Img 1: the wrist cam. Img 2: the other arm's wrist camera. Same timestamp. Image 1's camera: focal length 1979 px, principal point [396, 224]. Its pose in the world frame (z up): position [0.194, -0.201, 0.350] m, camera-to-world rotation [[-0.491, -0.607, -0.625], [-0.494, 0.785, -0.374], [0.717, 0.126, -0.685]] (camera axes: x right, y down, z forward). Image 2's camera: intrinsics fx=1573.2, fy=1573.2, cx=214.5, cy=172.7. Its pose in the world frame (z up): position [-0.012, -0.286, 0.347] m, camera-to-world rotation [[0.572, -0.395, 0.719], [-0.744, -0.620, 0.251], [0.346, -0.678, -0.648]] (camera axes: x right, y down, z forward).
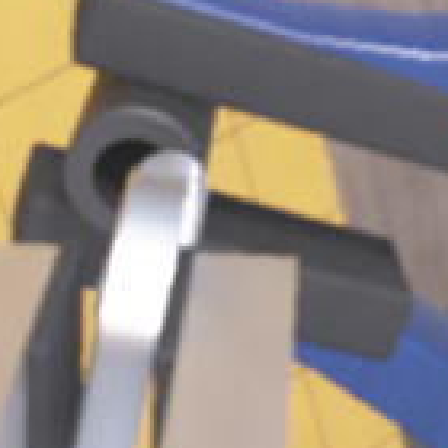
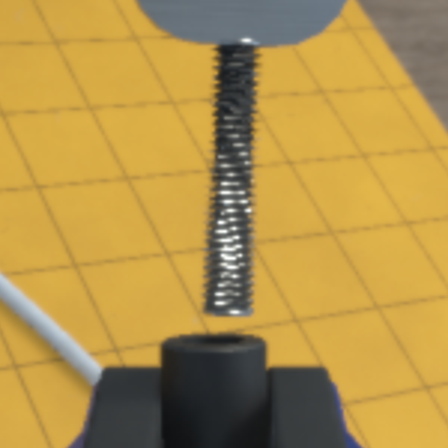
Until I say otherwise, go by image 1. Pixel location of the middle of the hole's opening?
[133, 176]

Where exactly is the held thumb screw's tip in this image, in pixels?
[171, 185]

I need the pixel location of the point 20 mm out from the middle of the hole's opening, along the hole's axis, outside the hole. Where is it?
[106, 269]

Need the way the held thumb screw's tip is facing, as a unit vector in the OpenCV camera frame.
[-0.03, -0.31, 0.95]

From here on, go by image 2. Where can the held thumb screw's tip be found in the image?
[227, 313]

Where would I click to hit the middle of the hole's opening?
[213, 340]

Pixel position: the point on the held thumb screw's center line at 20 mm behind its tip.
[234, 129]

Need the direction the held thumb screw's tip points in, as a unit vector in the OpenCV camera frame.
[-0.04, 1.00, 0.03]

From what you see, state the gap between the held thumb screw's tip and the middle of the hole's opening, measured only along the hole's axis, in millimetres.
3.3

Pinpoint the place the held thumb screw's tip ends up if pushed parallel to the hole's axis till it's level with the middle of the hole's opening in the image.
[227, 344]

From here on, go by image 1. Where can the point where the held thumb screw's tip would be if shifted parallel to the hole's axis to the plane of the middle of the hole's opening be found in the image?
[174, 171]

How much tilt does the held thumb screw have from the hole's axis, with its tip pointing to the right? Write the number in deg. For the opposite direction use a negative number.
1

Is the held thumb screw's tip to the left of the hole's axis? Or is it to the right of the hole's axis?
right

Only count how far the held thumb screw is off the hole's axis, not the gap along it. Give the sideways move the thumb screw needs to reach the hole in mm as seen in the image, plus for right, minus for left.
-3.2 mm

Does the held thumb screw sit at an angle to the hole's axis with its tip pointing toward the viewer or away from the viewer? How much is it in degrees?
3° away

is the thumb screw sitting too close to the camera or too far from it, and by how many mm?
too close to the camera, 1.3 mm

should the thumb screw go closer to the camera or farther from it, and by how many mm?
farther from the camera, 1.3 mm

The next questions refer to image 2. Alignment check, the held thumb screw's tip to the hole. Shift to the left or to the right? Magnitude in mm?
1.5 mm left

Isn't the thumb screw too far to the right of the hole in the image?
Yes
